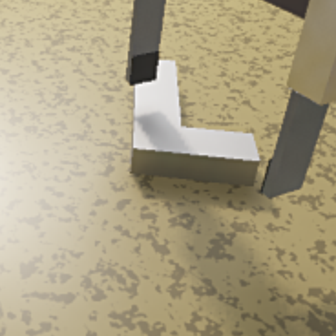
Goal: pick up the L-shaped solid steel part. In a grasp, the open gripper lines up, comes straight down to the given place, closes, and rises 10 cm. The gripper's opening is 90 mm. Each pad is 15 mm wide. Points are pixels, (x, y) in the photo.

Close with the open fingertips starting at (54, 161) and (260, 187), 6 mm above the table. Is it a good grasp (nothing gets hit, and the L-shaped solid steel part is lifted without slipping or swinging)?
No.
